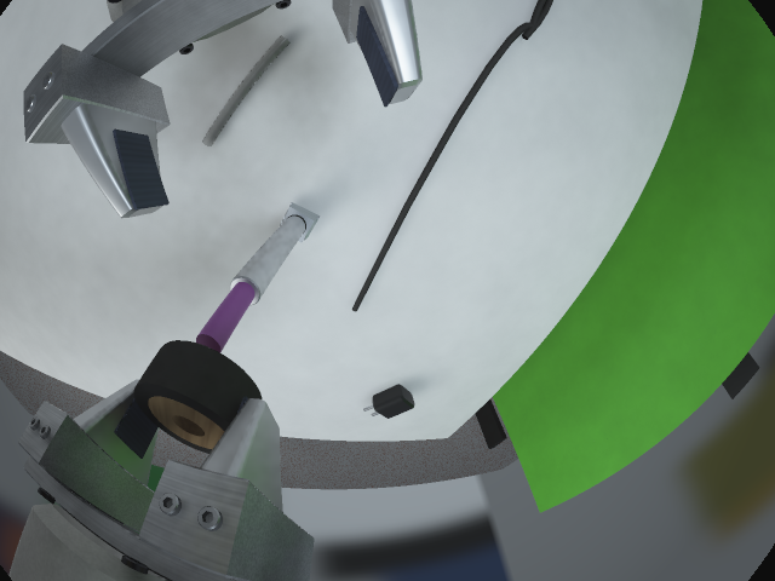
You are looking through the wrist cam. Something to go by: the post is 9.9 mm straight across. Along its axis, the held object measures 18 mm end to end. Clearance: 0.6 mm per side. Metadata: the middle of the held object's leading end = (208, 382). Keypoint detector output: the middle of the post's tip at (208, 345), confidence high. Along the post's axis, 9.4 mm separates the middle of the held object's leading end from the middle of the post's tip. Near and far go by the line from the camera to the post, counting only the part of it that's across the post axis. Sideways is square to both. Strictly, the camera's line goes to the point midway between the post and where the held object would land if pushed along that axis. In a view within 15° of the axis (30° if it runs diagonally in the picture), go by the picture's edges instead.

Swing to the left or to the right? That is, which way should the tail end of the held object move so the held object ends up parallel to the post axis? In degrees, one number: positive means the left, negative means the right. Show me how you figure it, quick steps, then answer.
Leading end at (208, 382)
10 mm back along its center line: (197, 406)
If it were straight, that would be at (196, 405)
The difference has a component of 0.8 px to the right
At about 3.22 px/mm, that's 0.8 / 3.22 = 0.2 mm
Its tail end leans asin(0.2 / 10) = 1° that way, so its leading end points to the left
So: 1
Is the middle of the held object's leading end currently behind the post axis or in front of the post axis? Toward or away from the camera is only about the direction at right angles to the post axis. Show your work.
Leading end at (208, 382), post at (208, 345)
Gap along the axis ≈ 9.4 mm
Pushed straight on, it lands at (219, 362)
Its miss has a component of 8.0 px away from the viewer
Scale that way ≈ 1.66 px/mm
Offset = 8.0 / 1.66 = 4.8 mm
So: Behind
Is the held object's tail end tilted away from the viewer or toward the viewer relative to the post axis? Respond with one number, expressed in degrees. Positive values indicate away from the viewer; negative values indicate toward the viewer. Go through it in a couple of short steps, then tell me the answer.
If it were straight, the held object would be seen about 59° from end-on
It's seen about 61° from end-on
Its tail end leans 61 - 59 = 2° away from the viewer, so its leading end points toward the viewer
So: 2
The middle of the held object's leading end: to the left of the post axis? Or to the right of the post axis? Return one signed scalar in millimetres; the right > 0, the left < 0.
6.3
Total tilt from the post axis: 2°
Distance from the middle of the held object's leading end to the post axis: 7.9 mm
